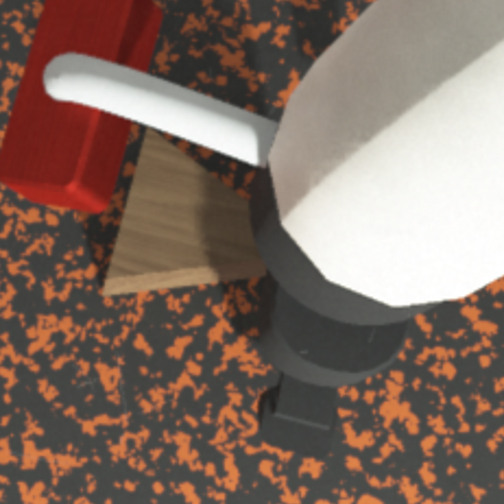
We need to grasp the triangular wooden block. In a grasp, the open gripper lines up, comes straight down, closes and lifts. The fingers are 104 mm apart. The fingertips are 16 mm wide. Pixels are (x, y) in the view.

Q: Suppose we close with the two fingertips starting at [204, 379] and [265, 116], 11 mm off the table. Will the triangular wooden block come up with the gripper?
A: Yes
